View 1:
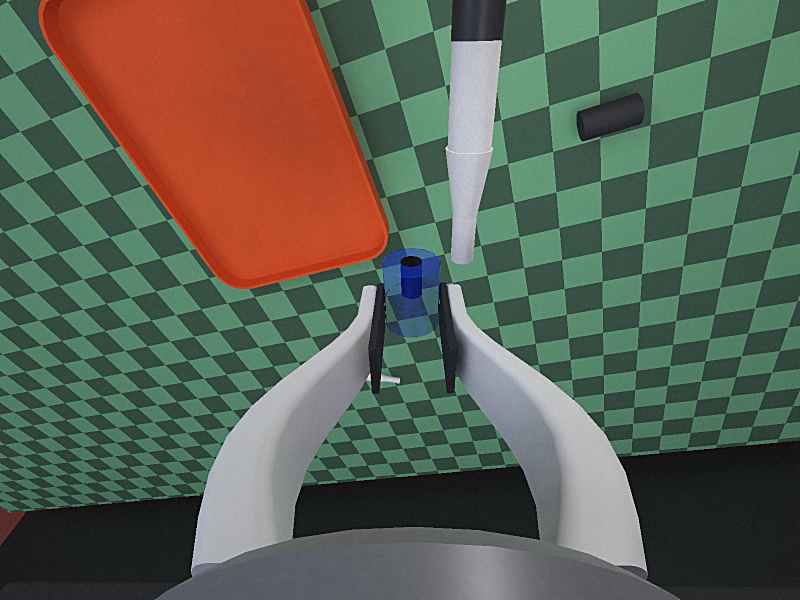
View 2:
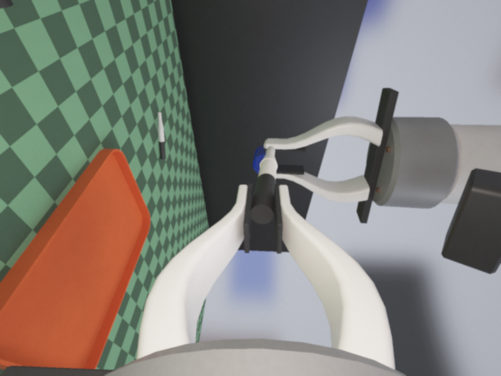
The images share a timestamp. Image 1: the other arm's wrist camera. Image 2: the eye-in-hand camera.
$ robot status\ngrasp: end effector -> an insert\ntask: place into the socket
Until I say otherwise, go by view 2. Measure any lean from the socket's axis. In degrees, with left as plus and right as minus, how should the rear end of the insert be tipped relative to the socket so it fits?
-2°
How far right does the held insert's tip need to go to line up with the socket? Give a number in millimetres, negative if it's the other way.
-5.0
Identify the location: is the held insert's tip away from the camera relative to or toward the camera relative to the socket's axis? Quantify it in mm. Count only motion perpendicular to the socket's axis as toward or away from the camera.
Toward, 15.0 mm
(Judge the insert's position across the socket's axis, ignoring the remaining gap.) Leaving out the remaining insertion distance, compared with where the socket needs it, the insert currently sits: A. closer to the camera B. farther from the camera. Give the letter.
A
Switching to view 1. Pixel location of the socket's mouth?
(411, 261)
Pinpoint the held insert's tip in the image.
(461, 259)
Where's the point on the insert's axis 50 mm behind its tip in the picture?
(475, 60)
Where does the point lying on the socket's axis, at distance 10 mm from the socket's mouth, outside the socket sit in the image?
(410, 231)
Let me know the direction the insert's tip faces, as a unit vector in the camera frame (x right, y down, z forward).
[0.02, 0.84, 0.55]
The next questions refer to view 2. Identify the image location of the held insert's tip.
(270, 149)
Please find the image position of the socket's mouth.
(263, 165)
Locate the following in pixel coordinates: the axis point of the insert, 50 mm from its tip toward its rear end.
(266, 179)
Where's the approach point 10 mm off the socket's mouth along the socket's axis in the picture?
(263, 170)
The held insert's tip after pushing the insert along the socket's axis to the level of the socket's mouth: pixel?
(270, 148)
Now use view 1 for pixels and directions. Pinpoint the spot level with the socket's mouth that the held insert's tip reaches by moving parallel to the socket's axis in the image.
(461, 270)
